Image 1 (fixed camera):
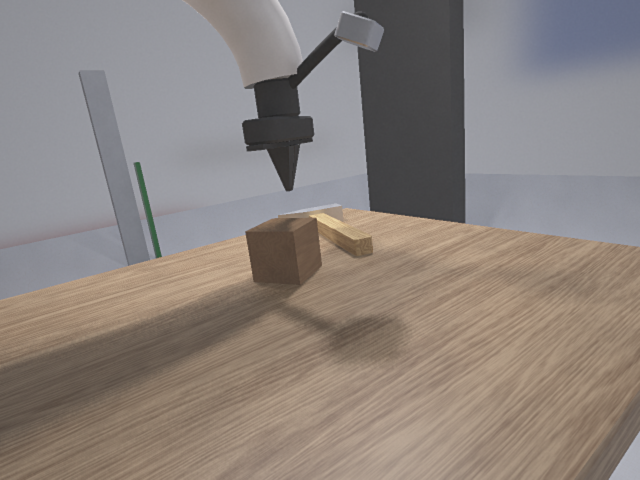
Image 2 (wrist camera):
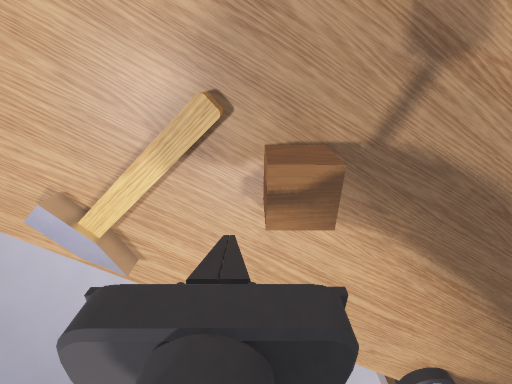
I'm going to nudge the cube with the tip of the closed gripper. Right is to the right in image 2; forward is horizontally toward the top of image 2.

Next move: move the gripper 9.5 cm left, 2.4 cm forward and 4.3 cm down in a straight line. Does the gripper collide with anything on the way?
No
